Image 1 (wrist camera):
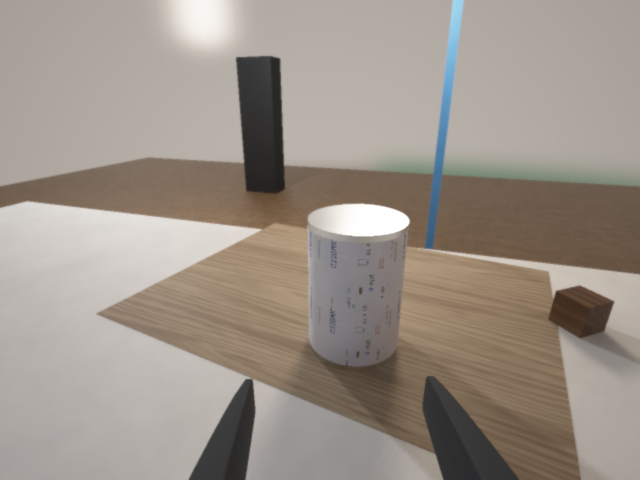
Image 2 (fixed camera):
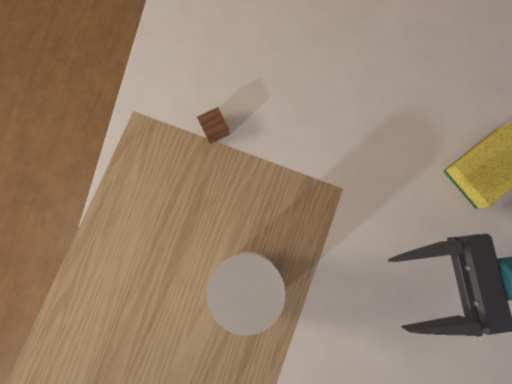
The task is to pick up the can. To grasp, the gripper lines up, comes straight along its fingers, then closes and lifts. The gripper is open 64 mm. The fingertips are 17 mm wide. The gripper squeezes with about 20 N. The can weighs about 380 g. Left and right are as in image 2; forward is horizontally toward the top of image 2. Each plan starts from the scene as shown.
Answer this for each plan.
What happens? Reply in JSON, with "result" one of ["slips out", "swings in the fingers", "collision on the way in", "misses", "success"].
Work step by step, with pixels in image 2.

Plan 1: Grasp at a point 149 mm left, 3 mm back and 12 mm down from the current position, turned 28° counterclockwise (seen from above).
Open fingertips: (231, 269) and (267, 322)
Their height above the table: 77 mm
Way in: a finger hits the can at (252, 253).
Answer: {"result": "collision on the way in"}

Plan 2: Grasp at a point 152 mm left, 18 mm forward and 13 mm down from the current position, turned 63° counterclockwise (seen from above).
Open fingertips: (216, 264) and (274, 284)
Their height above the table: 76 mm
Way in: a finger hits the can at (278, 273).
Answer: {"result": "collision on the way in"}
